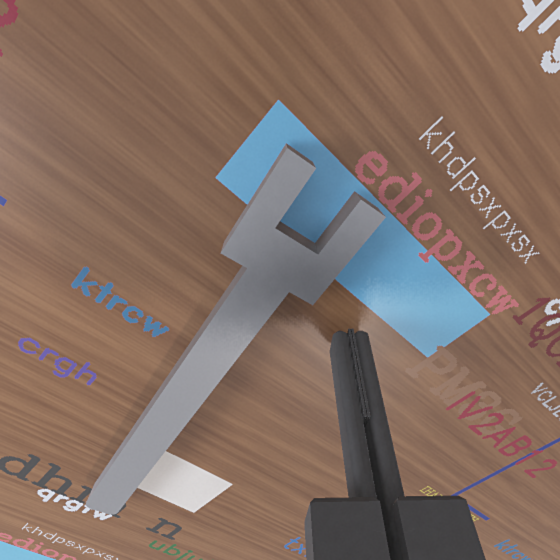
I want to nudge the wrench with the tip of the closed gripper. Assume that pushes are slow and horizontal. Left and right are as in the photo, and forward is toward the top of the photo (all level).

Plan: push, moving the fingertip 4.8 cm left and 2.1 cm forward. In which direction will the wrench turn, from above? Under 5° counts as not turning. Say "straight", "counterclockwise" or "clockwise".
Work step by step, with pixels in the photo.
The push goes from (347, 340) to (193, 286).
In the photo, it goes mostly left.
The center of mass is at (199, 369).
The push's line passes above the center of mass.
Pushing left, above the center of mass, turns it counterclockwise.
Answer: counterclockwise
